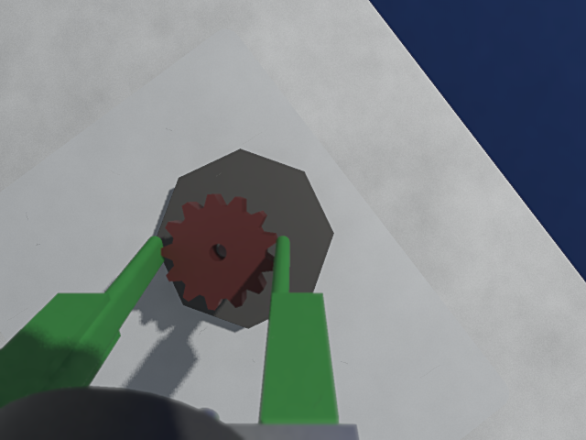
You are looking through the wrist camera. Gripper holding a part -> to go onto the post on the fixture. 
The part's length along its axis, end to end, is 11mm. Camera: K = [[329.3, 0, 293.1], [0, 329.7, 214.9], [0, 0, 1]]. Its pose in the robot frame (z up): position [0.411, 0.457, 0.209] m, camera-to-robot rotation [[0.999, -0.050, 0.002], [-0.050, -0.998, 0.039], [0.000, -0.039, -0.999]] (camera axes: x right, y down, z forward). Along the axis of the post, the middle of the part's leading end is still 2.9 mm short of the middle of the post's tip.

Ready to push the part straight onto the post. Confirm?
Not yet. Tilt the part's tail end 2.5° to the right and 5.7° toward the top of the picture, pivoting on its leading end. Then push it straight on.

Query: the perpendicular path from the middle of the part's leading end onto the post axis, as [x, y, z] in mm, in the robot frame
[0.0, -0.2, 0.0]

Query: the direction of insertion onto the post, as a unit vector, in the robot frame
[0.00, 0.00, -1.00]

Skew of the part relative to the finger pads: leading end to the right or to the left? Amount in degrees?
Right, 2.5°

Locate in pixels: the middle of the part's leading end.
[224, 248]

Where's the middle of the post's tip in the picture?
[225, 248]

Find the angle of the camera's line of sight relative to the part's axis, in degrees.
17.0°

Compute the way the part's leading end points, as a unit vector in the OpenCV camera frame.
[0.04, -0.06, 1.00]

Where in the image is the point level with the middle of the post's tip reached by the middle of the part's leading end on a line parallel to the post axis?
[225, 248]

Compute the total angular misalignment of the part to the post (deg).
6.3°
